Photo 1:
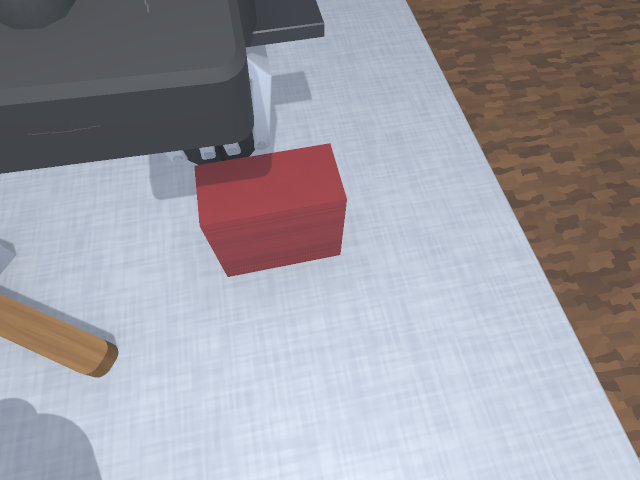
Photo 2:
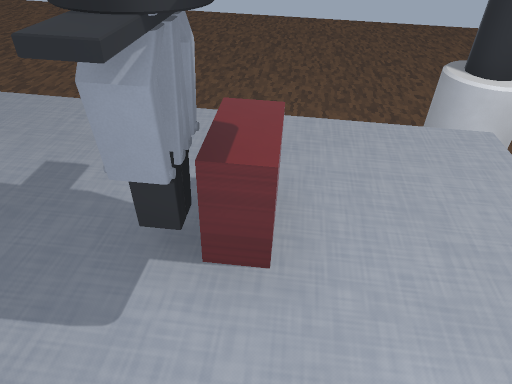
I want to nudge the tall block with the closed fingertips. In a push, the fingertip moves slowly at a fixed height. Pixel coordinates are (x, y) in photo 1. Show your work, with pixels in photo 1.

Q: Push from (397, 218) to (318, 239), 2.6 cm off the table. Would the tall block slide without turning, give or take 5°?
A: Center of mass: (275, 215)
Looking along the push, its line passes 1.8 cm left of the center of mass.
Pushing on the left turns it clockwise.
Answer: No.
